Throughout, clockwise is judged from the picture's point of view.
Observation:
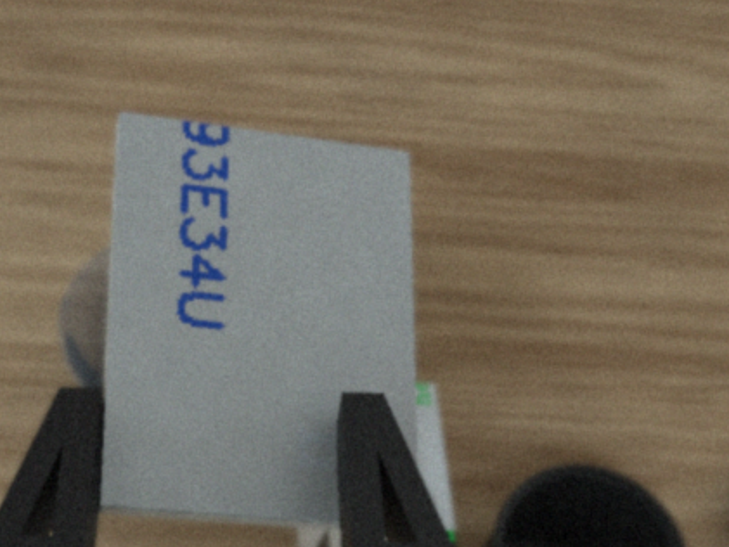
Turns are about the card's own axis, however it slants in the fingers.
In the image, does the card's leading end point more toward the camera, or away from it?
away
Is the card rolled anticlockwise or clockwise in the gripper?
clockwise
